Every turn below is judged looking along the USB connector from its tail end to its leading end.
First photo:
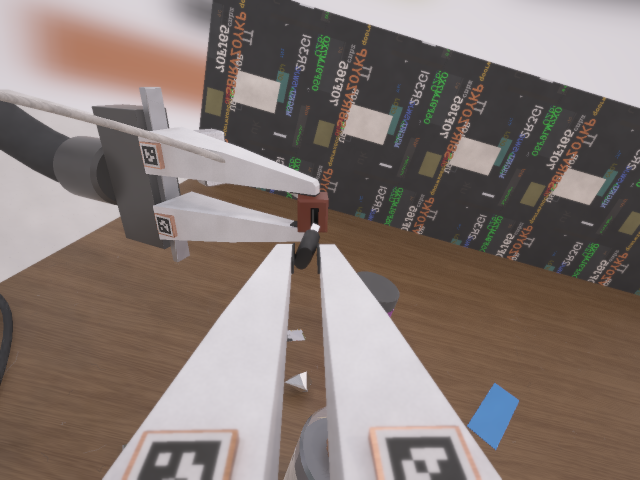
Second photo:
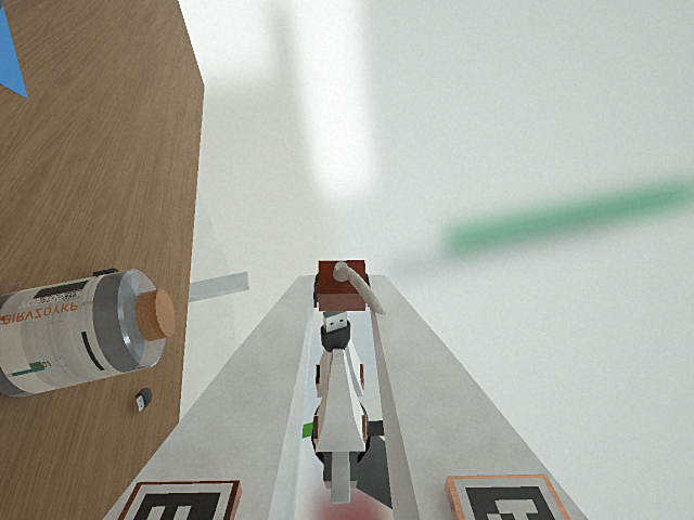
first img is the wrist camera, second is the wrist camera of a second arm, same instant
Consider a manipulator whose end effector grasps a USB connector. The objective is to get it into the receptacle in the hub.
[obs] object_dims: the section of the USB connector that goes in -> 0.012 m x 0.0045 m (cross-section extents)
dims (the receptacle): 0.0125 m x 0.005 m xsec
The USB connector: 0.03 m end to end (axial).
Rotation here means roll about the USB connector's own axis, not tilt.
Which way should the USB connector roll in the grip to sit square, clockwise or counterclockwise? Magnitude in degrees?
Counterclockwise, 21 degrees

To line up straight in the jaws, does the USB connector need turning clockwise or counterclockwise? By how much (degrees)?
Counterclockwise, 21 degrees
